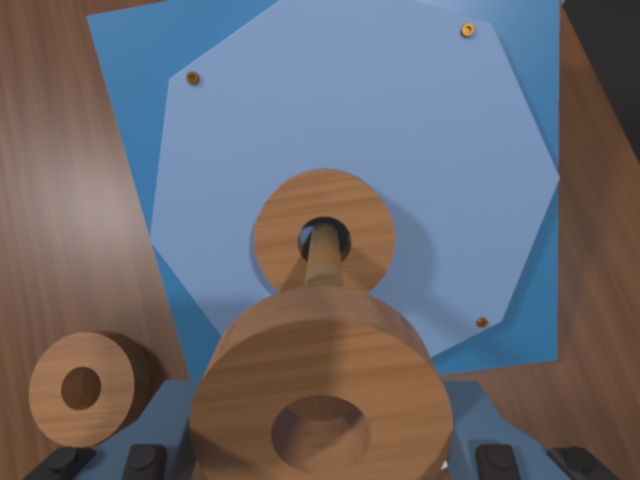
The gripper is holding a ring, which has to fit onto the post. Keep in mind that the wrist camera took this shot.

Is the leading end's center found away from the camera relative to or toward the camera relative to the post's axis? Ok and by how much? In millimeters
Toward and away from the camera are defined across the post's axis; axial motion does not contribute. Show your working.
Leading end at (321, 386), post at (324, 292)
Gap along the axis ≈ 12.7 mm
Pushed straight on, it lands at (321, 359)
Its miss has a component of 66.9 px away from the camera
Scale that way ≈ 3.24 px/mm
Offset = 66.9 / 3.24 = 20.6 mm
Final answer: away, 20.6 mm
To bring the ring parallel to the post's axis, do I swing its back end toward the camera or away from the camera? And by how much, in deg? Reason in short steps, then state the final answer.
Leading end at (321, 386)
10 mm back along its center line: (321, 415)
If it were straight, that would be at (320, 413)
The difference has a component of 1.7 px away from the camera
At about 3.67 px/mm, that's 1.7 / 3.67 = 0.5 mm
Its back end leans asin(0.5 / 10) = 3° that way, so its leading end points toward the camera
Final answer: toward, 3 degrees
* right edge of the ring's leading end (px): (431, 387)
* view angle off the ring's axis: 38 degrees
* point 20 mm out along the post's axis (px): (324, 326)
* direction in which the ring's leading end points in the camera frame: [0.00, -0.32, 0.95]
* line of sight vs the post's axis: 22 degrees
